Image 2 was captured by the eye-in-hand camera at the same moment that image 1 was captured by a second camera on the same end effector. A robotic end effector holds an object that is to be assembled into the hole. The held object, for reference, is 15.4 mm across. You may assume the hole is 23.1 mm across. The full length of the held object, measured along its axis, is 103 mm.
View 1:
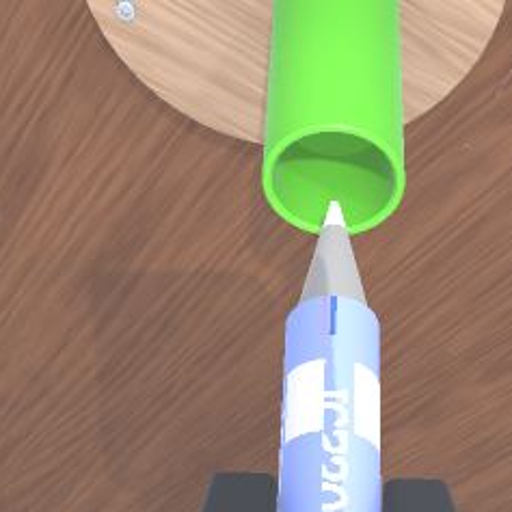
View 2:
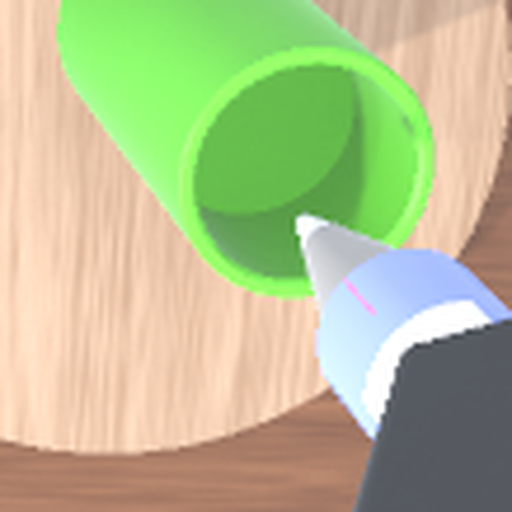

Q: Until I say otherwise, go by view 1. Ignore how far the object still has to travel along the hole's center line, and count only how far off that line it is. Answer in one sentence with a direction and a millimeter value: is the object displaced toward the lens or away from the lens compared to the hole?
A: It is displaced 4 mm toward the lens.
